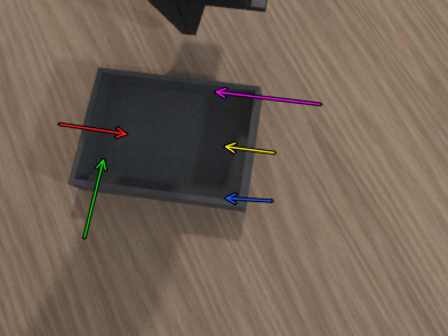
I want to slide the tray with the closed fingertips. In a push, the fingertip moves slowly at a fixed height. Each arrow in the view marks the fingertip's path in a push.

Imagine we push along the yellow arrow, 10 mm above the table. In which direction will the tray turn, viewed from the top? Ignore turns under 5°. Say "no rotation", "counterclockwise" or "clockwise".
no rotation

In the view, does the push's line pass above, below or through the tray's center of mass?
Through it

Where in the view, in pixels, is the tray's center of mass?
[172, 140]

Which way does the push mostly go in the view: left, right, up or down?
left

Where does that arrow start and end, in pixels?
From [274, 152] to [225, 146]
